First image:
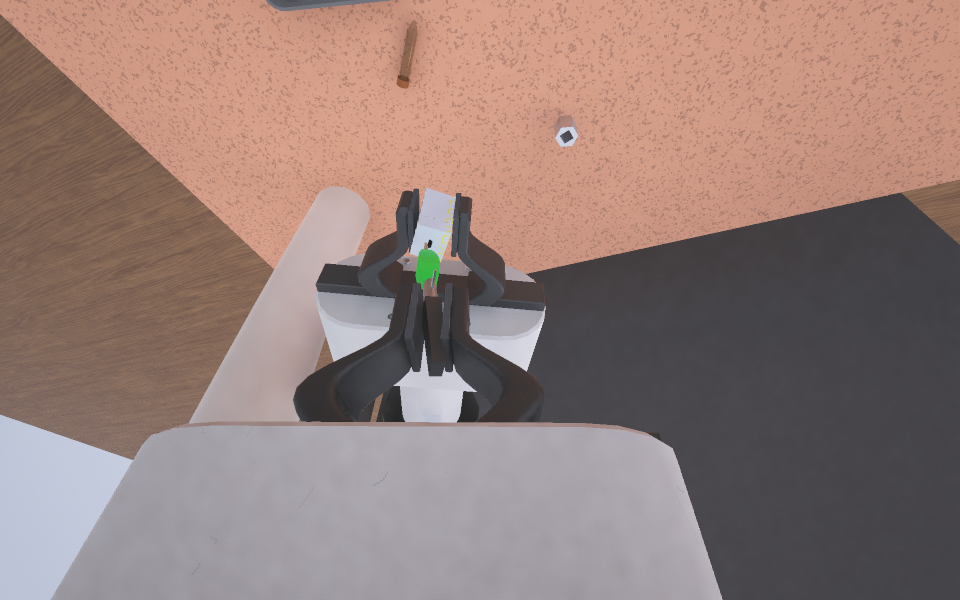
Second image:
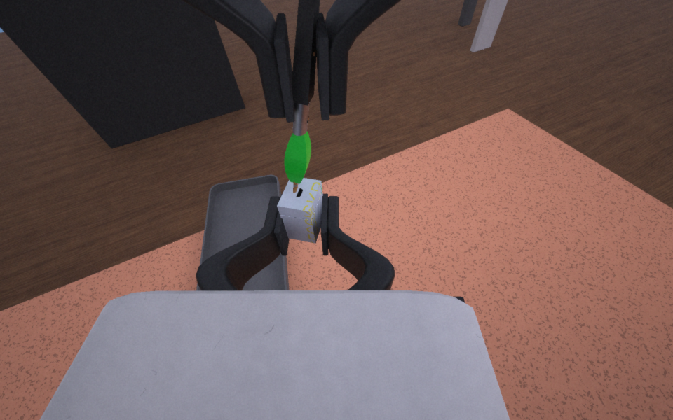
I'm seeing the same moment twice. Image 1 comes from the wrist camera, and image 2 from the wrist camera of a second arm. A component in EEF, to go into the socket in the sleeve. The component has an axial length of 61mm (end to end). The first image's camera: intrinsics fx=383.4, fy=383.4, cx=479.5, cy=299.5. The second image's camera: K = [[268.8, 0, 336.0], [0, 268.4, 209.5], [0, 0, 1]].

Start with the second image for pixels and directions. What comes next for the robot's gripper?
Swing the component's tail end 13° to the left and 7° nearer to the camera, pivoting on its leading end. Roll it 5° clockwise, as seen from its tail end. Shift the component 1 mm to the right. Then guide it straight in.

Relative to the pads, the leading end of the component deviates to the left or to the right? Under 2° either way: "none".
Left

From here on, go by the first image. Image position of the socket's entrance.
(429, 244)

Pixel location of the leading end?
(425, 246)

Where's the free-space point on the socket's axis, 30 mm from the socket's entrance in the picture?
(418, 302)

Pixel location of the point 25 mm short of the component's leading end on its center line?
(429, 286)

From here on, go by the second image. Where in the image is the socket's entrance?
(299, 192)

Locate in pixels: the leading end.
(295, 189)

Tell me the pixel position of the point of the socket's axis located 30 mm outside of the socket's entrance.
(286, 128)

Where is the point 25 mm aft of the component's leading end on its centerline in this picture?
(299, 130)

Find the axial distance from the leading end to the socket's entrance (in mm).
2

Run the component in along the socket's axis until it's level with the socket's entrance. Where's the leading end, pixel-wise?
(296, 192)

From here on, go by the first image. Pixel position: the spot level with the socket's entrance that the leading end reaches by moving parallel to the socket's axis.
(426, 243)
